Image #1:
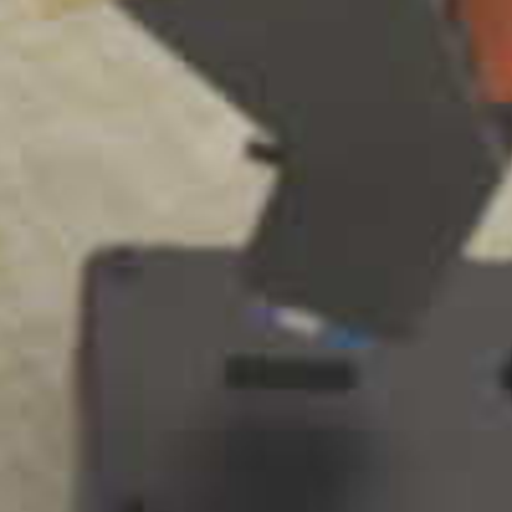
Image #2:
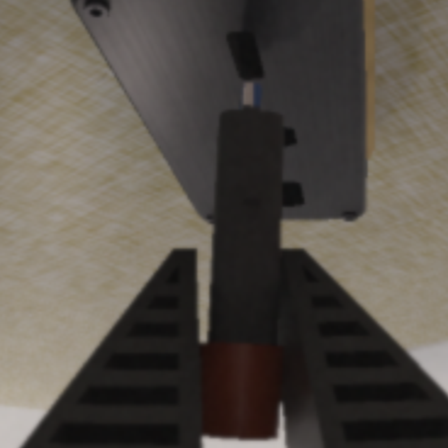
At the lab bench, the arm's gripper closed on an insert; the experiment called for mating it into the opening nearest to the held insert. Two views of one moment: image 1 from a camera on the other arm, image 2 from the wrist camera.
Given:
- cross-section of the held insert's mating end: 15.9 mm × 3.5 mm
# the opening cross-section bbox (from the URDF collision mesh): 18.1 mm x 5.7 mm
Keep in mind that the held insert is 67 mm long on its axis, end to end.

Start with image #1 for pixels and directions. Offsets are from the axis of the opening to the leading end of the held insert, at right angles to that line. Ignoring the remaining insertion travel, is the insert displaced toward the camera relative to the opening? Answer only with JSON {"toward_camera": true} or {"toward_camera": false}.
{"toward_camera": false}
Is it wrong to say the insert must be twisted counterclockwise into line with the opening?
No
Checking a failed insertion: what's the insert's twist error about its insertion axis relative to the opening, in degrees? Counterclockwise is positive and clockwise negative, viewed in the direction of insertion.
-14°
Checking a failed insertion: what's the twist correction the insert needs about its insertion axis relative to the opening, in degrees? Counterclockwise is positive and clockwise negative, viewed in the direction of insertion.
14°
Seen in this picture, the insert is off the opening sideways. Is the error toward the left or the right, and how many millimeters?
Toward the right, 1.6 mm
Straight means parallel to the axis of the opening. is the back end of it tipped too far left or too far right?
right
